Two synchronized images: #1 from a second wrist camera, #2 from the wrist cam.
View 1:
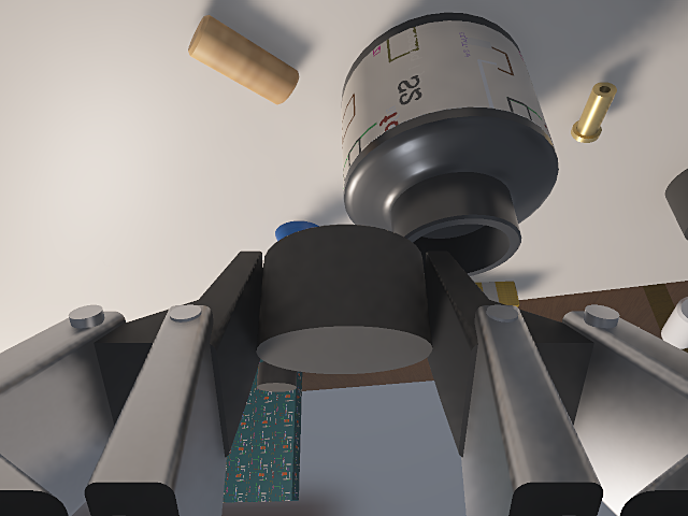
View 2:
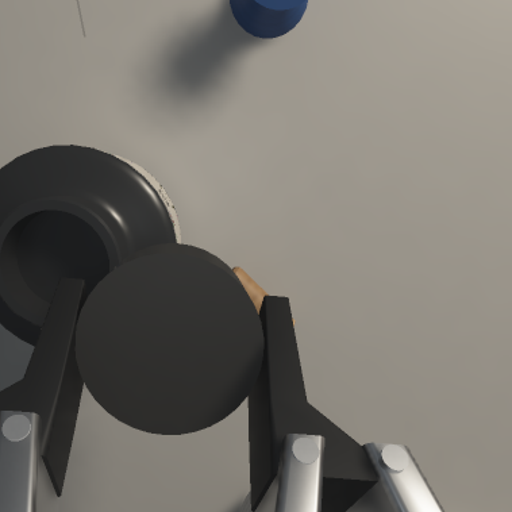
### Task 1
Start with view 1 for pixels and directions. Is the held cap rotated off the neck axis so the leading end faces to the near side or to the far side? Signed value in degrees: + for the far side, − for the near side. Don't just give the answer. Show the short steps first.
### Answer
Leading end at x=343, y=265
20 mm back along its center line: x=344, y=346
If it were straight, that would be at x=344, y=345
The difference has a component of 0.8 px to the far side
At about 1.58 px/mm, that's 0.8 / 1.58 = 0.5 mm
Its rear end leans asin(0.5 / 20) = 1° that way, so its leading end points to the near side
So: -1

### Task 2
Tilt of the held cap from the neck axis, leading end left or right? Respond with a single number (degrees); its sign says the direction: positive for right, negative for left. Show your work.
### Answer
Leading end at x=343, y=265
20 mm back along its center line: x=344, y=346
If it were straight, that would be at x=344, y=345
The difference has a component of 1.0 px left
At about 4.51 px/mm, that's 1.0 / 4.51 = 0.2 mm
Its rear end leans asin(0.2 / 20) = 1° that way, so its leading end points right
So: 1

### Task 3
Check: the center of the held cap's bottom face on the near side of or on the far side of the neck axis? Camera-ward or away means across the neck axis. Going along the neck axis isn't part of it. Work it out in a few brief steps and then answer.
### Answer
View 1: leading end at x=343, y=265, neck at x=456, y=252
View 2: leading end at x=172, y=322, neck at x=54, y=266
Let g be the gap along the axis, d the offset away from view 1's camera, and s the offset to the right in view 1
s ≈ -28.8 mm
In view 1 it looks -1.4 mm out along the axis: 0.88 g + 0.48 d + 0.07 s = -1.4
In view 2 it looks 25.7 mm across the axis (down is positive): -0.9 d - 0.44 s = 25.7
Solving: g = 8.6 mm, d = -14.5 mm
So: near side

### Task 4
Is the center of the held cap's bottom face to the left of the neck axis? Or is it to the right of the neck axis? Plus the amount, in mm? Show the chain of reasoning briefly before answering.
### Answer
Leading end at x=343, y=265, neck at x=456, y=252
Gap along the axis ≈ 8.5 mm
Pushed straight on, it lands at x=342, y=235
Its miss has a component of 111.4 px left
Scale that way ≈ 3.86 px/mm
Offset = 111.4 / 3.86 = 28.9 mm
So: left, 28.9 mm

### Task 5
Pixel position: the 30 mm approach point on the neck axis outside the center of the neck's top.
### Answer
x=475, y=362

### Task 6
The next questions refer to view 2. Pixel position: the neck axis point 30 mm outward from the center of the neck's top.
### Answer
x=15, y=290

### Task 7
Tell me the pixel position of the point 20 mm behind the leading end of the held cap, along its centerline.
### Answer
x=169, y=345

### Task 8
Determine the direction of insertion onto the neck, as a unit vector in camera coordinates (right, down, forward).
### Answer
[0.02, -0.25, 0.97]

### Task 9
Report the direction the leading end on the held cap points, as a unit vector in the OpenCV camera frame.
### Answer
[0.01, -0.22, 0.97]

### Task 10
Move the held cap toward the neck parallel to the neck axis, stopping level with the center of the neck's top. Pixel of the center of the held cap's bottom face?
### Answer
x=174, y=313
